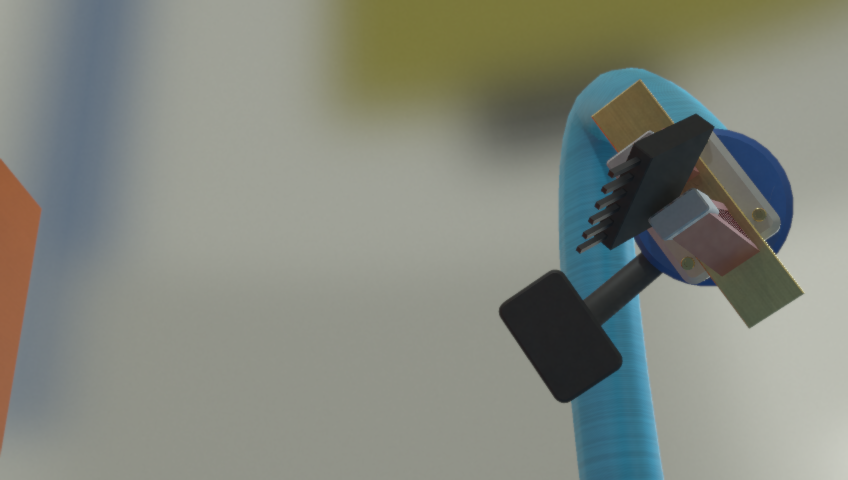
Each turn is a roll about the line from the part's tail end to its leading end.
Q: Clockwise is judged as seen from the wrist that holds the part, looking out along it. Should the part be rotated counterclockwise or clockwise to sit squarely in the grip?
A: Counterclockwise
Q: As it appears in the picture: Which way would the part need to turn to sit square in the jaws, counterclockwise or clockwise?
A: Clockwise
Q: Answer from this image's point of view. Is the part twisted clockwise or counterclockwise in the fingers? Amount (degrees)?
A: Counterclockwise, 19°
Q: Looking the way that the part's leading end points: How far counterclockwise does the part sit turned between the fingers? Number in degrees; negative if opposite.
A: -19
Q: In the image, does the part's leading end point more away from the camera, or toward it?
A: Toward
